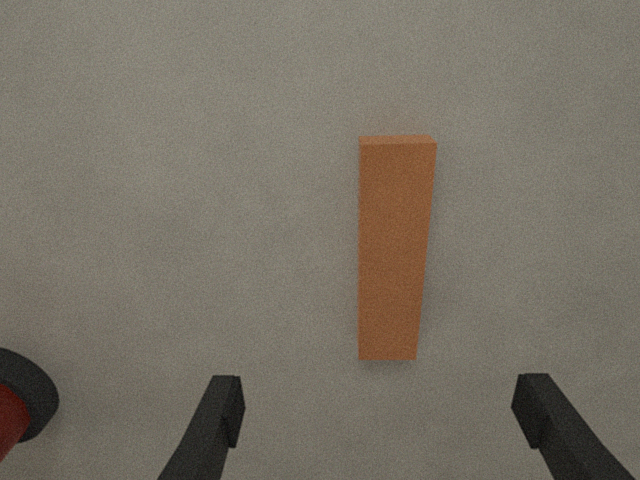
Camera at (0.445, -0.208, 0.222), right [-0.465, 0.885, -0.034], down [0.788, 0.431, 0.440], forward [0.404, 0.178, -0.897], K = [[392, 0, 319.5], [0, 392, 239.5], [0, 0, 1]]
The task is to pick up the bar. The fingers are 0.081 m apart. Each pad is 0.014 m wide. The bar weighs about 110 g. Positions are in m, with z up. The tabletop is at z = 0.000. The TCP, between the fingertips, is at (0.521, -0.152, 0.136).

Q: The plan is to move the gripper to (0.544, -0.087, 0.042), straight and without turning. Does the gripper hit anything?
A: No.
